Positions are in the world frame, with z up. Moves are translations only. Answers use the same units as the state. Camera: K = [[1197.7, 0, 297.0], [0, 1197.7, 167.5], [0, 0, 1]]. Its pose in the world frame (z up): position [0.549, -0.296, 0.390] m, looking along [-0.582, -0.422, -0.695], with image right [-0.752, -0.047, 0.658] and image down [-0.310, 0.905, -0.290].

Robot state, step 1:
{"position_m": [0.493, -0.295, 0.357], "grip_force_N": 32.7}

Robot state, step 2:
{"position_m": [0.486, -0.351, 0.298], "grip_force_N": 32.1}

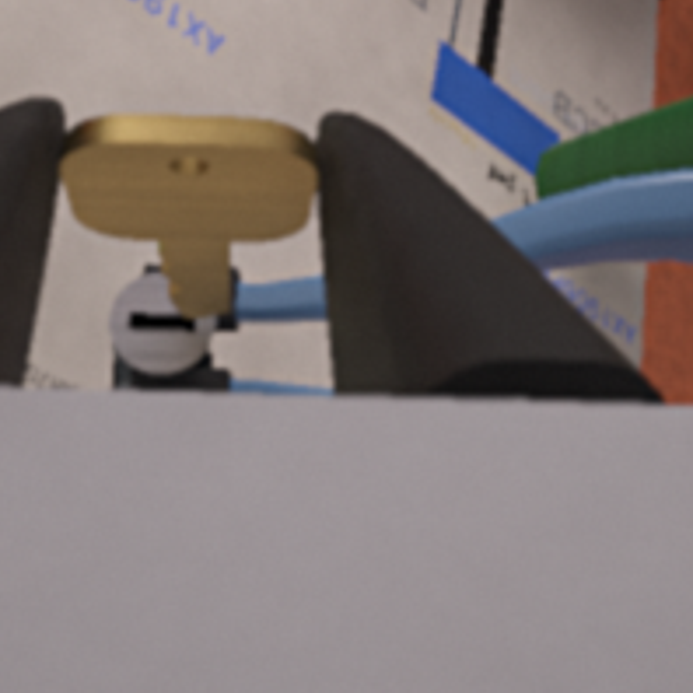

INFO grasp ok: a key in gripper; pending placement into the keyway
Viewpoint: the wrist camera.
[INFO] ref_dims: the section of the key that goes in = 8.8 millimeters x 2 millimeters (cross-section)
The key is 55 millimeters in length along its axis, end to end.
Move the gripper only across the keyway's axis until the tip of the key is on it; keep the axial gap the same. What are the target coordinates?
[0.490, -0.351, 0.295]

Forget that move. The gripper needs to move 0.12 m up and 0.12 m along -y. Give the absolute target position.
[0.486, -0.471, 0.418]

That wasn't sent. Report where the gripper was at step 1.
[0.493, -0.295, 0.357]
